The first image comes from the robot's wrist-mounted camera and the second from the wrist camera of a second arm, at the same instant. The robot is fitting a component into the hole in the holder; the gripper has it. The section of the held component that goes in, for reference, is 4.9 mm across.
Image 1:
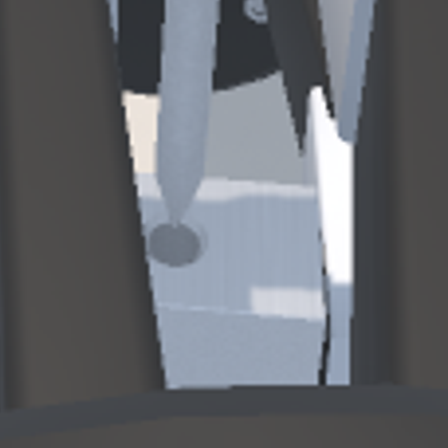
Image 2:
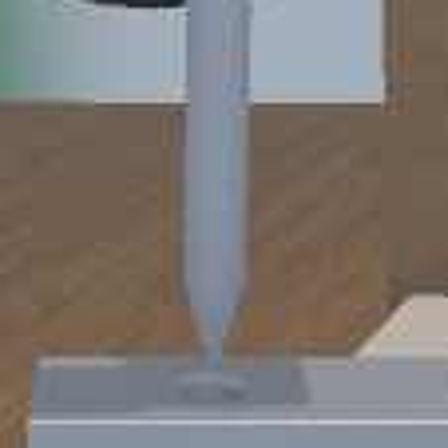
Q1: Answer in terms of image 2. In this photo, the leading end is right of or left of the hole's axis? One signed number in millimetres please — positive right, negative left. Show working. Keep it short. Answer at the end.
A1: Leading end at (213, 364), hole at (212, 386)
Gap along the axis ≈ 1.9 mm
Pushed straight in, it lands at (212, 386)
Its miss has a component of 0.0 px right
Scale that way ≈ 12.29 px/mm
Offset = 0.0 / 12.29 = 0.0 mm
=> 0.0

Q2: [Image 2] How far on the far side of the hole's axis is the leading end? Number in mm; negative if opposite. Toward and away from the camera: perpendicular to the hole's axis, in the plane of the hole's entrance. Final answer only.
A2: 0.0

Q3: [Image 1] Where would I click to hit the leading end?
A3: (175, 224)

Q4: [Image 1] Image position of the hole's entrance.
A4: (174, 238)

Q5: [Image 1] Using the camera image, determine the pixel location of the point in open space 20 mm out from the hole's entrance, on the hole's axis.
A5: (185, 89)

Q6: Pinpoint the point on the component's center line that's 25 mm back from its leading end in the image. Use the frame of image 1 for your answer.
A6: (189, 33)

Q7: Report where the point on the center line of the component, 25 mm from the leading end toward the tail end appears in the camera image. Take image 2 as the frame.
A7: (218, 53)

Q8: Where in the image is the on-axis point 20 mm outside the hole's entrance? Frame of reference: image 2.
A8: (216, 143)

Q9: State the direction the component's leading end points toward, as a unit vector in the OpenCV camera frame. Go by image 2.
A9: [0.00, 0.94, 0.34]

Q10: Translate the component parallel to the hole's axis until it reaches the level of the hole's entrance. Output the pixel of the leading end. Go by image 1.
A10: (174, 238)
